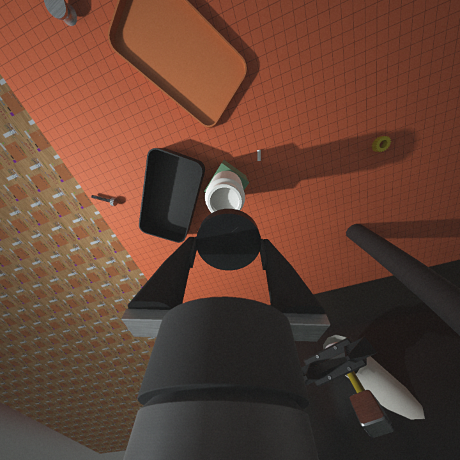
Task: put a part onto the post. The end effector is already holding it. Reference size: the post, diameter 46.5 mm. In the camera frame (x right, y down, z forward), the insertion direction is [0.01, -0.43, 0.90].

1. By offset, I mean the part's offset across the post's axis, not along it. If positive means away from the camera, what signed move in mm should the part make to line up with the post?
-4.2 mm
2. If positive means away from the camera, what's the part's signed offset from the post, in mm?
+4.2 mm
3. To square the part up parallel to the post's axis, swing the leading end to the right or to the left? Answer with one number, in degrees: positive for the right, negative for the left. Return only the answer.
0
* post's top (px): (224, 202)
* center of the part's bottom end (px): (228, 237)
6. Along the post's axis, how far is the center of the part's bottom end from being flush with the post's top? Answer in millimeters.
Hard to tell from this far: probably 73 to 97 mm. A closer look would help.
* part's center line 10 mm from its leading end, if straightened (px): (228, 243)
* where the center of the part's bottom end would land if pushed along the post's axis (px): (229, 205)
